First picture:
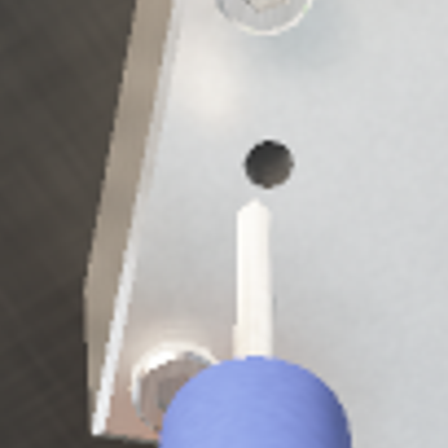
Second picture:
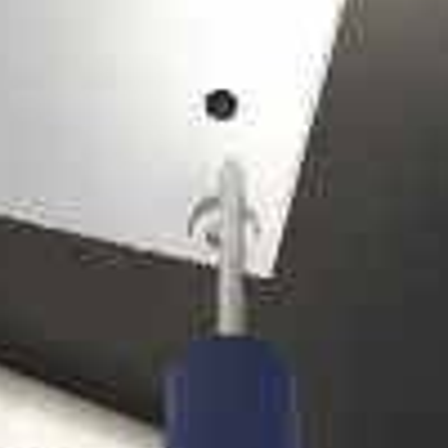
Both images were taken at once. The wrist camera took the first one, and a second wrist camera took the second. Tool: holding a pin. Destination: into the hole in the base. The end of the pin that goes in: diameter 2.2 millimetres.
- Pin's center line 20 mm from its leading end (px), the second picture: [231, 275]
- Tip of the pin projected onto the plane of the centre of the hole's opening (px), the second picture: [241, 108]
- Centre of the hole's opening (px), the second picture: [221, 105]
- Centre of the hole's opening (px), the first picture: [268, 164]
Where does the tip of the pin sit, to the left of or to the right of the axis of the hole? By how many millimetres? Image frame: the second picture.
Right, 2 mm
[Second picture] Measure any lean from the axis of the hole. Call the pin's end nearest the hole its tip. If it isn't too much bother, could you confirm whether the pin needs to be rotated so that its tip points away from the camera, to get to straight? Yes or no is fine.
No
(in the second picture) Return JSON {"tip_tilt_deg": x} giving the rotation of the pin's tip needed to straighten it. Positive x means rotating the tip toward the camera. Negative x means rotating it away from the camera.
{"tip_tilt_deg": 2}
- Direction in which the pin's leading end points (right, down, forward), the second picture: [0.01, -0.46, 0.89]
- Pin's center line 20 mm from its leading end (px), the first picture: [255, 322]
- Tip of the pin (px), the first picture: [254, 202]
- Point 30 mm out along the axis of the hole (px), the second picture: [182, 281]
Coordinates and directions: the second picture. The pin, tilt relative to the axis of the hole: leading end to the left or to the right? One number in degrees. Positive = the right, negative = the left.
-5
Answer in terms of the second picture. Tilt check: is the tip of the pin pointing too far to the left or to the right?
left
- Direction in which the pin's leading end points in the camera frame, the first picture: [-0.01, -0.44, 0.90]
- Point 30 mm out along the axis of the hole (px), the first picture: [324, 329]
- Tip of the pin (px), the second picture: [232, 154]
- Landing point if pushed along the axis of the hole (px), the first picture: [242, 161]
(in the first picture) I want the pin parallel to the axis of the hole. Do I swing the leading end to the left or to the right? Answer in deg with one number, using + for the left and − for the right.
5
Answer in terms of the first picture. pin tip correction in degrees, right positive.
-5
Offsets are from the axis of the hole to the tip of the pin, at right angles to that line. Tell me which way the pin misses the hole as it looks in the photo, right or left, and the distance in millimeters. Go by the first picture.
Left, 2 millimeters
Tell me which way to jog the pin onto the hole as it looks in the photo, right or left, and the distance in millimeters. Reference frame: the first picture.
Right, 2 millimeters
